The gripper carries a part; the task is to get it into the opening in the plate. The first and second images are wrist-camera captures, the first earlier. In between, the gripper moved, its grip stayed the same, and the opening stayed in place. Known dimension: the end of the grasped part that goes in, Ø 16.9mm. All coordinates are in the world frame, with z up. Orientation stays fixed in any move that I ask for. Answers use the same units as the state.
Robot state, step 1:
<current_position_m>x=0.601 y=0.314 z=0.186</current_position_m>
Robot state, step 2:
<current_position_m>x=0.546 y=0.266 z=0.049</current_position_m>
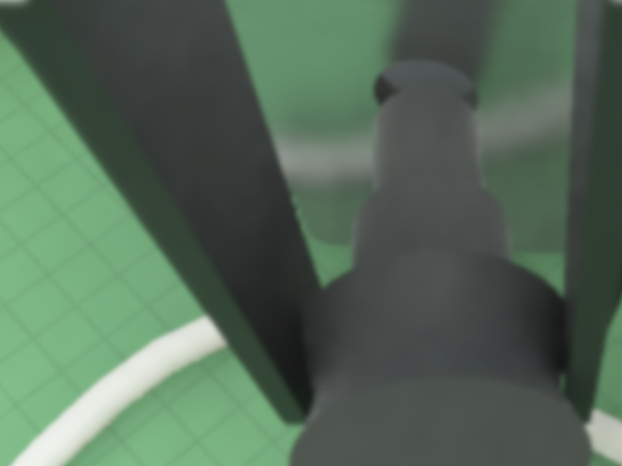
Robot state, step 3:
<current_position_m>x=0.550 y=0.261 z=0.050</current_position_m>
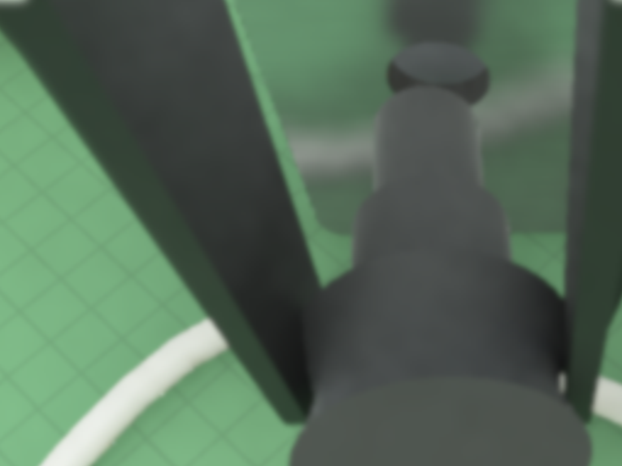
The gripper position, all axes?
x=0.550 y=0.261 z=0.050
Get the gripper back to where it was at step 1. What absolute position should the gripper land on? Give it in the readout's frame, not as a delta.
x=0.601 y=0.314 z=0.186
